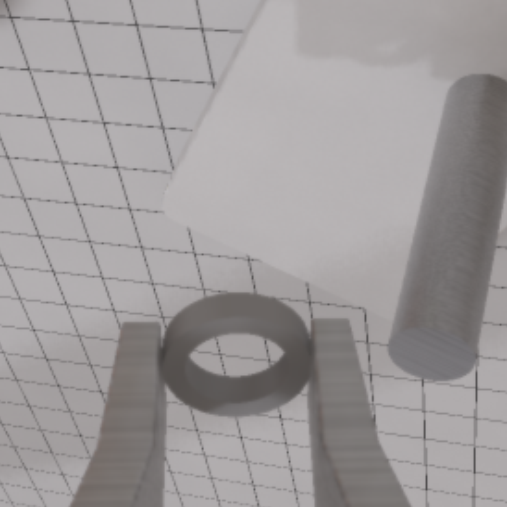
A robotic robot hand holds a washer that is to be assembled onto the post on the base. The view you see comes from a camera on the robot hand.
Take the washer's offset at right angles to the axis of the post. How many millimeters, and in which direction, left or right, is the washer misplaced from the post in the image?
27.3 mm, left
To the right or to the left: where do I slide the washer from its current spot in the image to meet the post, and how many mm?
To the right, 27.3 mm
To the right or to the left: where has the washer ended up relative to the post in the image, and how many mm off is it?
To the left, 27.3 mm
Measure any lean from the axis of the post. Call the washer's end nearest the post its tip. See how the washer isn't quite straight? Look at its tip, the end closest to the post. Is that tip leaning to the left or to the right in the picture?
Left
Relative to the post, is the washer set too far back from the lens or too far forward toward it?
Too far forward toward the lens, 13.3 mm.
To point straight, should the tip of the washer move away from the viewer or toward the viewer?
toward
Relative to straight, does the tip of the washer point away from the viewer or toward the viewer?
away
